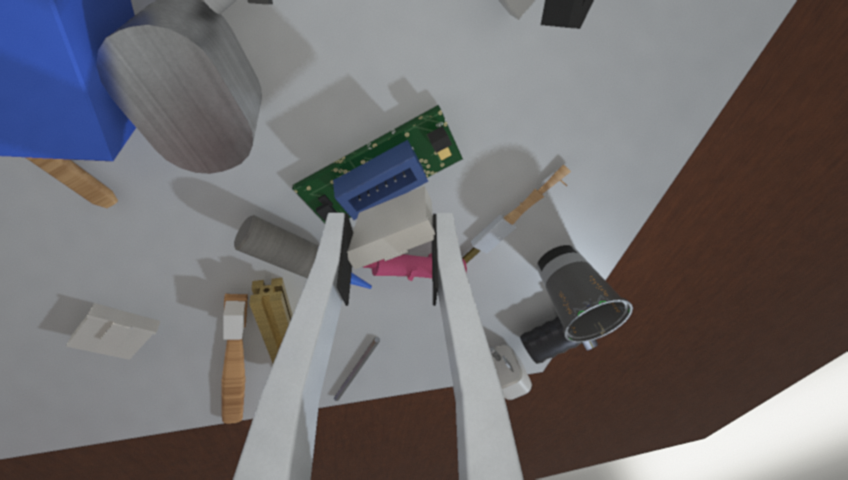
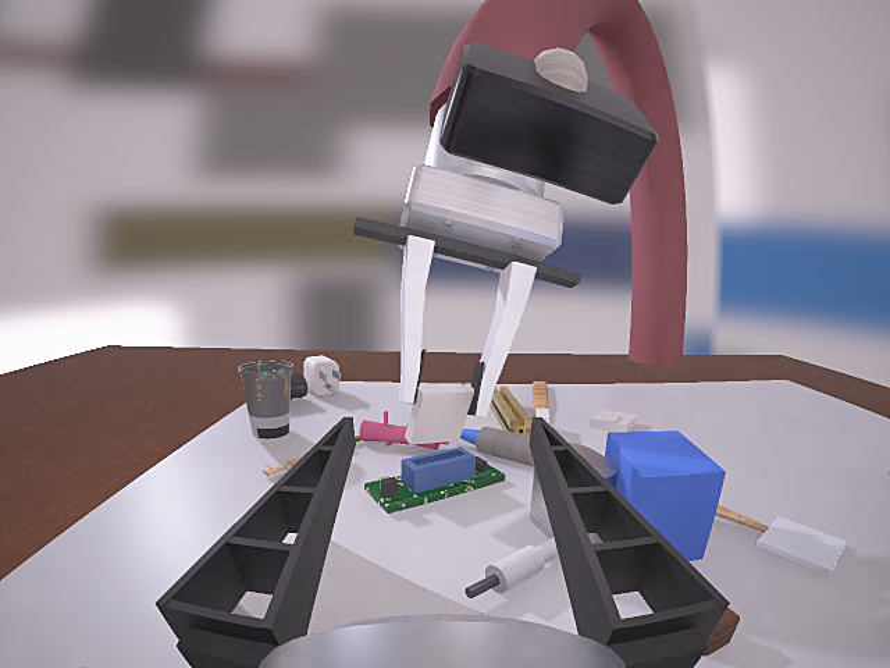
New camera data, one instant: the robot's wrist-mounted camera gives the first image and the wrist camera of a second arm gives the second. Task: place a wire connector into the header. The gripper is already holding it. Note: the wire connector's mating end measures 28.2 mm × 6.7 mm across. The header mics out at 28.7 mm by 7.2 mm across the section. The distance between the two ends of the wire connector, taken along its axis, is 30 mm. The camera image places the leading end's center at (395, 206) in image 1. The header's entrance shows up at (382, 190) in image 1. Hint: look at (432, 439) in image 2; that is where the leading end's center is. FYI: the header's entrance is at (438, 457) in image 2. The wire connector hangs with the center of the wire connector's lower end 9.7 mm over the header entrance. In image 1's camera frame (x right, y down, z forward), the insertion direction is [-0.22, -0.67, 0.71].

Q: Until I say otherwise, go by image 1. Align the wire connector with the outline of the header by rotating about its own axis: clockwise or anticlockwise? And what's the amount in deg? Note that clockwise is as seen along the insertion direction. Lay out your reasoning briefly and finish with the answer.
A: Across its leading end, its midline runs from (363, 219) to (428, 192)
Matched to the header, that would run from (363, 220) to (427, 191)
So it's rolled about 2° clockwise
Final answer: anticlockwise, 2°
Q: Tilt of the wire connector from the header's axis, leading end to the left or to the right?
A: right
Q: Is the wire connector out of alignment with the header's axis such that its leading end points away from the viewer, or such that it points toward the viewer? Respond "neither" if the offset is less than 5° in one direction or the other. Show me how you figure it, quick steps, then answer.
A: If it were straight, the wire connector would be seen about 40° from end-on
It's seen about 25° from end-on
Its rear end leans 40 - 25 = 15° toward the viewer, so its leading end points away from the viewer
Final answer: away
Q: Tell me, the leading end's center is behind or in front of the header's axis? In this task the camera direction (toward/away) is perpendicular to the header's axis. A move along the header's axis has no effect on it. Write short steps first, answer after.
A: Image 1: leading end at (395, 206), header at (382, 190)
Image 2: leading end at (432, 439), header at (438, 457)
Let g be the gap along the axis, d the offset away from image 1's camera, and s the offset to the right in image 1
s ≈ 3.1 mm
In image 1 it looks 7.2 mm out along the axis: 0.6 g + 0.8 d - 0.01 s = 7.2
In image 2 it looks 9.3 mm out along the axis: 0.92 g + 0.38 d - 0.11 s = 9.3
Solving: g = 9.8 mm, d = 1.7 mm
Final answer: behind
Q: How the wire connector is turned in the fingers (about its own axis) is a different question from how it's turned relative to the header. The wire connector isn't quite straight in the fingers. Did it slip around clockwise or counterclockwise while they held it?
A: It slipped around counterclockwise, 24 degrees.
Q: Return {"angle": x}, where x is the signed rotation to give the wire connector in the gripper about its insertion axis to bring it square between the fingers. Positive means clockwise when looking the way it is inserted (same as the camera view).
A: {"angle": 24}
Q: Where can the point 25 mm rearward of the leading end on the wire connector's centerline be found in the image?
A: (391, 238)
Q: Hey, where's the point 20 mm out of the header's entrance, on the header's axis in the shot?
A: (390, 222)
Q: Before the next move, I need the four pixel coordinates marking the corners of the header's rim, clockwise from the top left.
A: (347, 200), (410, 167), (417, 180), (356, 211)
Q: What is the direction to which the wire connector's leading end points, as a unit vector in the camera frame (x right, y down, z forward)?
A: [0.00, -0.49, 0.87]
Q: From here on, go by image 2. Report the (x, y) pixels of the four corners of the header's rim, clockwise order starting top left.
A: (410, 460), (458, 449), (466, 454), (417, 465)
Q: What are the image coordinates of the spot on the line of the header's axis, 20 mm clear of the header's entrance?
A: (439, 420)
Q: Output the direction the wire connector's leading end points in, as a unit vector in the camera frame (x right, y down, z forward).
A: [-0.25, 0.90, 0.35]
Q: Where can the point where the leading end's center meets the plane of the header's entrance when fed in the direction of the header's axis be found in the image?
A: (432, 456)
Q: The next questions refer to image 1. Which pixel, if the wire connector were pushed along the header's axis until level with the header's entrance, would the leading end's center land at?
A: (390, 191)
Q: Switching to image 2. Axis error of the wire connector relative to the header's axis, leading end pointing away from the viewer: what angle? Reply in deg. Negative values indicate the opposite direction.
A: +13
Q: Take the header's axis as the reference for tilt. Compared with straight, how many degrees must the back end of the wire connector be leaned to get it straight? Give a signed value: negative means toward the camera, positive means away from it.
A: +13°
